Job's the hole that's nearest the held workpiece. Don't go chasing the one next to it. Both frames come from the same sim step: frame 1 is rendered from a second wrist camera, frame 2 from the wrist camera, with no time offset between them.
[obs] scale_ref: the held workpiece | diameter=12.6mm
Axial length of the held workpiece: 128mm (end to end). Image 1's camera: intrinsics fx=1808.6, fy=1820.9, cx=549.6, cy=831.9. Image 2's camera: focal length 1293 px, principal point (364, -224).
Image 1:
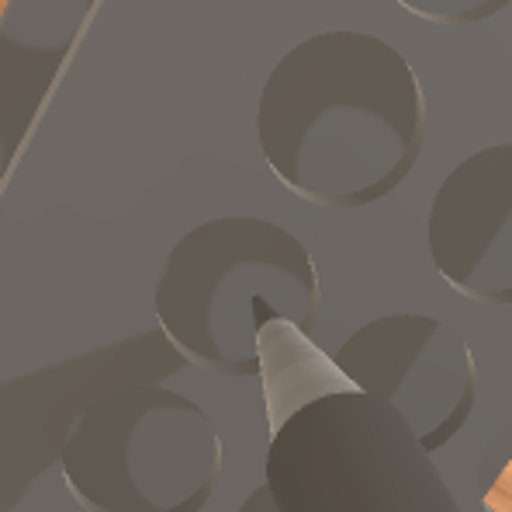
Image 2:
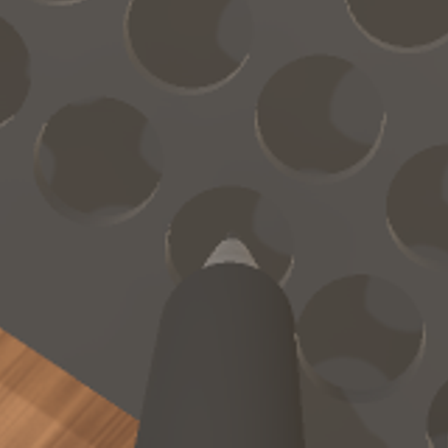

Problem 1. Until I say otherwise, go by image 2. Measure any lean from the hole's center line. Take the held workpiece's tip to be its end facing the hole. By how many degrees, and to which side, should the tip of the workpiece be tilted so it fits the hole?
2.9° to the right
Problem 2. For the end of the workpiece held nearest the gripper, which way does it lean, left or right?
right
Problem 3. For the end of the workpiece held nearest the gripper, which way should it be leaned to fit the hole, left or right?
left
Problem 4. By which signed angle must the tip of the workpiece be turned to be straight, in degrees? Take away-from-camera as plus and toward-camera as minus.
-4.7°
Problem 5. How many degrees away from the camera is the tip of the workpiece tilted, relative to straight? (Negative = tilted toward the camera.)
4.7°
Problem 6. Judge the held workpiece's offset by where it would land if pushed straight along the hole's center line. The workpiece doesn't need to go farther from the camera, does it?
Yes, it does.
